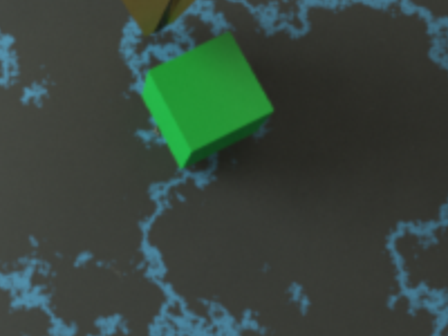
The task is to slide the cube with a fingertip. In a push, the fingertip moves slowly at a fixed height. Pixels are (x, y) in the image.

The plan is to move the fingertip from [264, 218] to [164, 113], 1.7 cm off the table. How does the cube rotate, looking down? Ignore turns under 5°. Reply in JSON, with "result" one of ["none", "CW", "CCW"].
{"result": "CW"}
